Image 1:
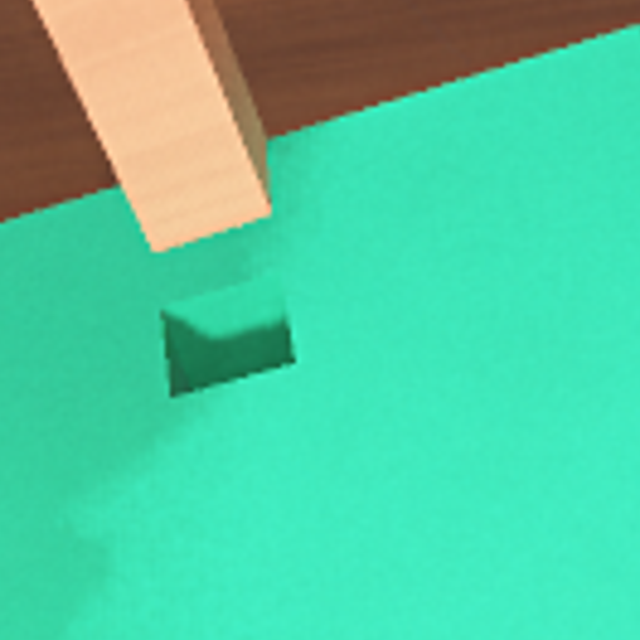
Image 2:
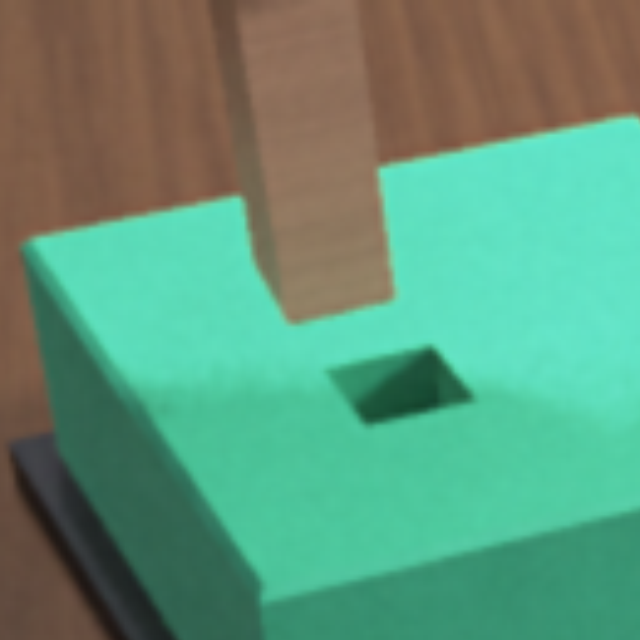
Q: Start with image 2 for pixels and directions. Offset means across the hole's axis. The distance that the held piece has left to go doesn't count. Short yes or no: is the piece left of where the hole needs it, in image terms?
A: Yes
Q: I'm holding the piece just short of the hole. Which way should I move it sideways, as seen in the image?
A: Right.
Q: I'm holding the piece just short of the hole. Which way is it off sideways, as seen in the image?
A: Left.
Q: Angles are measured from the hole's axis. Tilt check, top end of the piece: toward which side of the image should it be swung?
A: Right
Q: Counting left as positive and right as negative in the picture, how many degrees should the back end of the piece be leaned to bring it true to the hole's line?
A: -2°
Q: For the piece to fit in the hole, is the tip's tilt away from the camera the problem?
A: Yes
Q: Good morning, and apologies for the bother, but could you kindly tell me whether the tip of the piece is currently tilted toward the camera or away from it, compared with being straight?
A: Away
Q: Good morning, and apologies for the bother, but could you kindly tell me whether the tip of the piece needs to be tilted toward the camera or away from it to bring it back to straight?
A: Toward
